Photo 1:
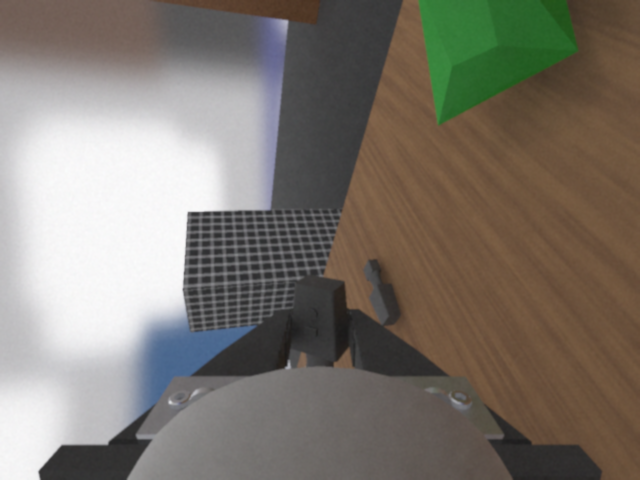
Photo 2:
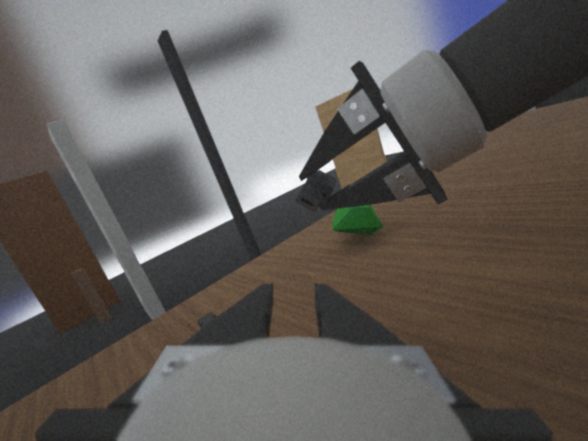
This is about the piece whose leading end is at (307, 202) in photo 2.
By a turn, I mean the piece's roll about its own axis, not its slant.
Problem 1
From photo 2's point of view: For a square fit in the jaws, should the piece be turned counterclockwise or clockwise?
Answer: Clockwise
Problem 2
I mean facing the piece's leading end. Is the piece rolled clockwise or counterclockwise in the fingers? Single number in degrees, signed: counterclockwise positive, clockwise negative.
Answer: 27.8
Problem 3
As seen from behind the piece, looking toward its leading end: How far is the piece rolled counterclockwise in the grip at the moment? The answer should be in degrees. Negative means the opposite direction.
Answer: -27.8
